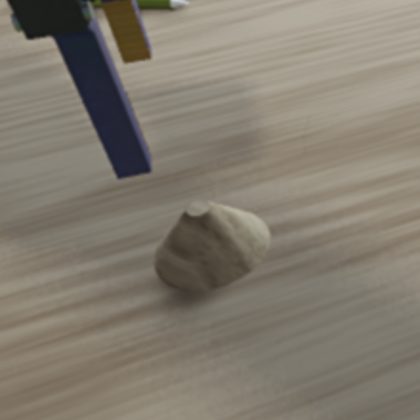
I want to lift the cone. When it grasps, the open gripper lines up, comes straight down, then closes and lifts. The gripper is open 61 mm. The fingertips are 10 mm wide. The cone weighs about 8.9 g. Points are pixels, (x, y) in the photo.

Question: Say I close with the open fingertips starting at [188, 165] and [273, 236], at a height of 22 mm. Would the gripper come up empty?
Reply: Yes.
